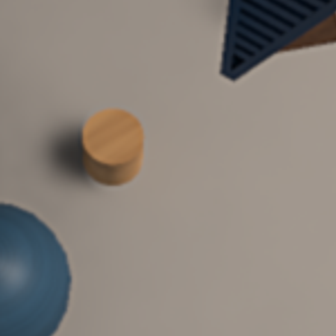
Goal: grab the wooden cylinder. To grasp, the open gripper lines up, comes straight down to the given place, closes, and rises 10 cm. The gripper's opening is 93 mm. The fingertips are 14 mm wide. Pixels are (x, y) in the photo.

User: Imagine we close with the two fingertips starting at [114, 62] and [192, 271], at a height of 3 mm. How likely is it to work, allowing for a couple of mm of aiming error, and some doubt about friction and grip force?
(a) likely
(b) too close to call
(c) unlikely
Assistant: b
